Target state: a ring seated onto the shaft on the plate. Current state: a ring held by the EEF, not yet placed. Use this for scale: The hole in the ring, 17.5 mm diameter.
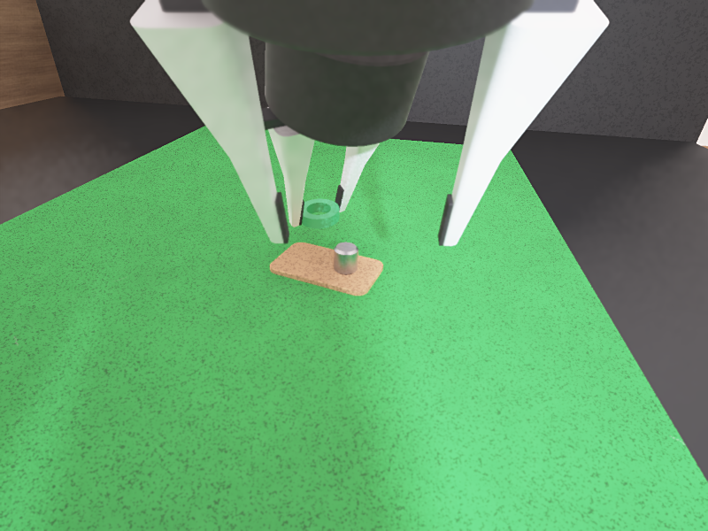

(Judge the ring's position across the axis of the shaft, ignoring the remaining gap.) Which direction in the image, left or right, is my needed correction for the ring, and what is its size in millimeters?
Right, 18.6 mm
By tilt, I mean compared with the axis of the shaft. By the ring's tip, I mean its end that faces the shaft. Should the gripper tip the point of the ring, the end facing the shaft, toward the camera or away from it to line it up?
Toward the camera
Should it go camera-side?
Yes.
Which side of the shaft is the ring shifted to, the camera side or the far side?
The far side, 39.3 mm.
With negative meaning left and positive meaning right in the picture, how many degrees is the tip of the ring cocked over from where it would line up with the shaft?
2.5°
